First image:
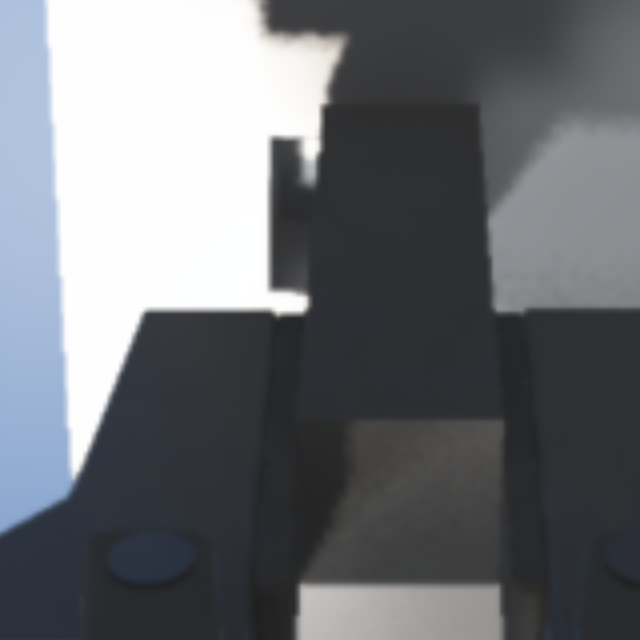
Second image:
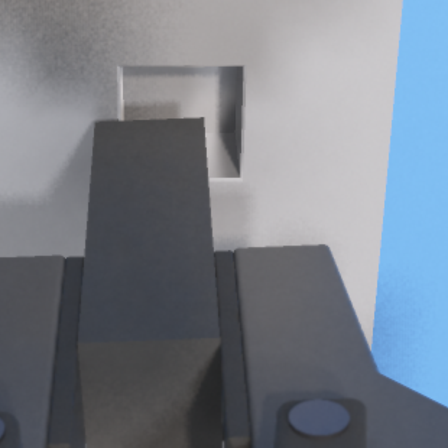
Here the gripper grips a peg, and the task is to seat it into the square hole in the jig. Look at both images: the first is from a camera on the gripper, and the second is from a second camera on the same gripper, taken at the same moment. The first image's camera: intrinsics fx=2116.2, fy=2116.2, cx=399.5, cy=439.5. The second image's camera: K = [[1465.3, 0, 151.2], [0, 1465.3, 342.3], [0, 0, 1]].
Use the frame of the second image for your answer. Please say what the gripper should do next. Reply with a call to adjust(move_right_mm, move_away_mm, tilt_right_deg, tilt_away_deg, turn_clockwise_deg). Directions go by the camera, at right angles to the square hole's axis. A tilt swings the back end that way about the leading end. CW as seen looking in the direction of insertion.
adjust(3.4, -4.7, 0, 0, 2)

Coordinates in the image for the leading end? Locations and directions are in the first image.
(399, 175)

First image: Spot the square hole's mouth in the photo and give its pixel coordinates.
(355, 219)

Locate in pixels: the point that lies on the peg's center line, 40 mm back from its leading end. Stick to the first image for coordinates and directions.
(399, 457)

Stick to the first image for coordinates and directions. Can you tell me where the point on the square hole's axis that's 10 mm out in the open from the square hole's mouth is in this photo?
(353, 279)

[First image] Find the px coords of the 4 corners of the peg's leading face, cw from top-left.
(320, 103), (479, 103), (476, 244), (323, 244)

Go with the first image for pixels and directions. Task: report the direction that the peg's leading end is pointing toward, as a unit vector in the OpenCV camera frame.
[0.00, -0.54, 0.84]

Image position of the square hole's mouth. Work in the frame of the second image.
(181, 124)

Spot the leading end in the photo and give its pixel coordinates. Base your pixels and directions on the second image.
(151, 168)

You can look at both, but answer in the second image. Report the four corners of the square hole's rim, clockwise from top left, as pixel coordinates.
(119, 68), (243, 67), (240, 179), (122, 179)

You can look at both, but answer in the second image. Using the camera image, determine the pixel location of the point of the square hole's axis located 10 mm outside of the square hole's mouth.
(183, 164)

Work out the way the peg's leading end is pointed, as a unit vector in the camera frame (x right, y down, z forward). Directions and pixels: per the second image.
[0.00, -0.54, 0.84]

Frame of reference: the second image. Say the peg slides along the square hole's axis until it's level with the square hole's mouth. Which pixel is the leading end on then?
(151, 163)

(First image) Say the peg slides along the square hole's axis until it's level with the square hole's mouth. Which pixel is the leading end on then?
(399, 167)

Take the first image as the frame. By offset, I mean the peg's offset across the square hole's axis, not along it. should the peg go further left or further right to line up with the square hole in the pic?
further left

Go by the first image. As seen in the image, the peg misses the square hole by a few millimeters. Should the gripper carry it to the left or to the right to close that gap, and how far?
To the left, 3.4 mm
